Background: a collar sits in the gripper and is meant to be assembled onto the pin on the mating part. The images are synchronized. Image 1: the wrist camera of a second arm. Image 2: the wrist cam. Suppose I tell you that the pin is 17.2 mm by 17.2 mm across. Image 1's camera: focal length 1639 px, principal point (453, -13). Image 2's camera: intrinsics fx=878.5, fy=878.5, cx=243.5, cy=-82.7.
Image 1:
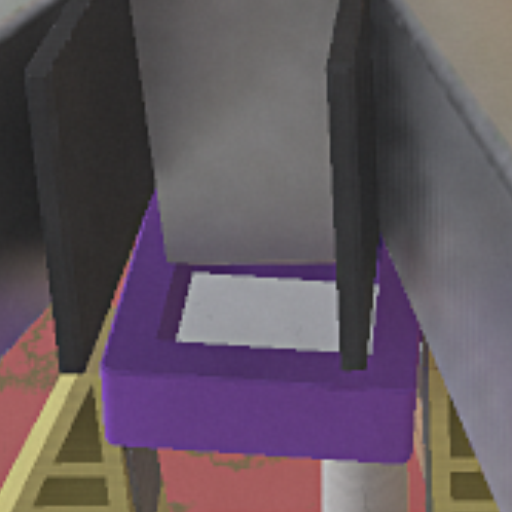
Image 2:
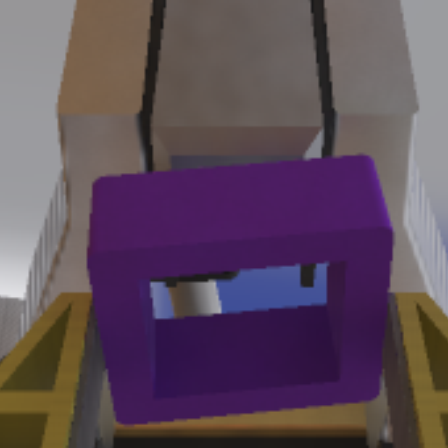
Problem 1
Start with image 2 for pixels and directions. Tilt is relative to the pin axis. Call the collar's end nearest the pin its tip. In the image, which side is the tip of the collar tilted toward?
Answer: Left

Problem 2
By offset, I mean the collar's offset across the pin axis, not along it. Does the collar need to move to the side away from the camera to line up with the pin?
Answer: No

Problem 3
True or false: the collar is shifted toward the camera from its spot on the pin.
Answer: False

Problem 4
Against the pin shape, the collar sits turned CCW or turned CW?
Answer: CCW

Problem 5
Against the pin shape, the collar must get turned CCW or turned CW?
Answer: CW

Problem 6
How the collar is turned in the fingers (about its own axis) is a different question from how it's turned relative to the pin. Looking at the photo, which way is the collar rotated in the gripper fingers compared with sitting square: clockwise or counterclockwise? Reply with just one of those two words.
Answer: counterclockwise
